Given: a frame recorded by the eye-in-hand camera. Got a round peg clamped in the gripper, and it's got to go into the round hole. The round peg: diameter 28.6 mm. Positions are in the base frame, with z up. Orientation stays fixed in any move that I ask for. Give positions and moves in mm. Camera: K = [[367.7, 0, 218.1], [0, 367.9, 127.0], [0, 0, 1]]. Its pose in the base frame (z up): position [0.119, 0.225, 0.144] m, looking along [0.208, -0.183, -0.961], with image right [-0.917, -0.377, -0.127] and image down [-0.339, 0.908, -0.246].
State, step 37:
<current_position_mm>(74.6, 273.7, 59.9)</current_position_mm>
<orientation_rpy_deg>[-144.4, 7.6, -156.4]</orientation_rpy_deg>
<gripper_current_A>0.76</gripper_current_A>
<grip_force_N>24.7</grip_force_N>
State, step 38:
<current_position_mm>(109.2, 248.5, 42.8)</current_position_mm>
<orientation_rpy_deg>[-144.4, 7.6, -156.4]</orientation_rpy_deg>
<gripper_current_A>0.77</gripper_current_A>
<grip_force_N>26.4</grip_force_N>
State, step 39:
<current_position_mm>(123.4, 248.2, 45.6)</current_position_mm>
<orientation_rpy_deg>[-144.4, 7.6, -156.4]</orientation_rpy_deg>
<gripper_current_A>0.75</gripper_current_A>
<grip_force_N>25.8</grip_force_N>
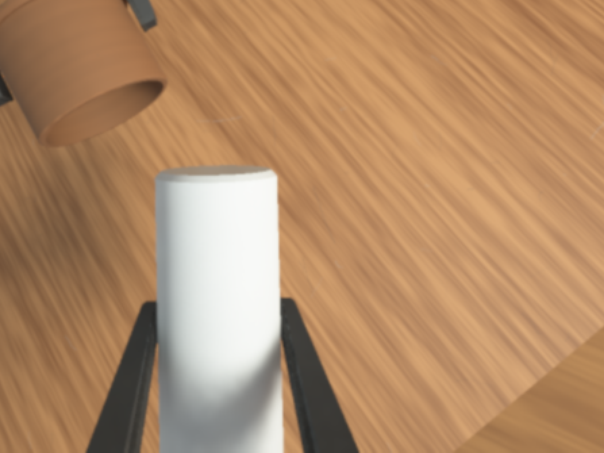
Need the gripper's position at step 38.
(109.2, 248.5, 42.8)
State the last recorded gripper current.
0.75 A
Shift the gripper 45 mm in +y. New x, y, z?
(123.4, 293.2, 45.6)
